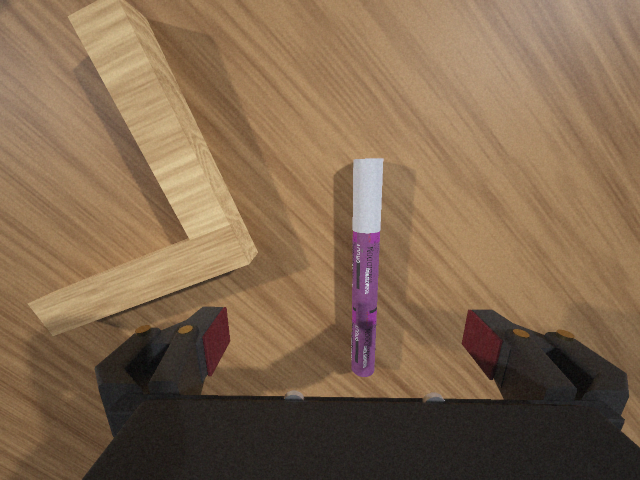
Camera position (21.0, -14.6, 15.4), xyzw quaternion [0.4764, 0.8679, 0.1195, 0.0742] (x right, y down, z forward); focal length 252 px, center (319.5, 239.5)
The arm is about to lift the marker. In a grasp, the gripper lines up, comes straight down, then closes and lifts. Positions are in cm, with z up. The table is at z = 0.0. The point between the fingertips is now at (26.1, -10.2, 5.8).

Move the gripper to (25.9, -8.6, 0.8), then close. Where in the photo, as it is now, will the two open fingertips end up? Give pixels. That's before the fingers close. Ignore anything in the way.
(280, 286) and (443, 288)

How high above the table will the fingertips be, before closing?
0.8 cm

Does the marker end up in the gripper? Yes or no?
Yes

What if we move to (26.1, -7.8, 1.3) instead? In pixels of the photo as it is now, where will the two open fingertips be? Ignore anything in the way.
(288, 299) and (454, 300)

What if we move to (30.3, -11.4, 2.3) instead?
(200, 329) and (370, 331)

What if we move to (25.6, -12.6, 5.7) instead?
(184, 286) and (427, 288)
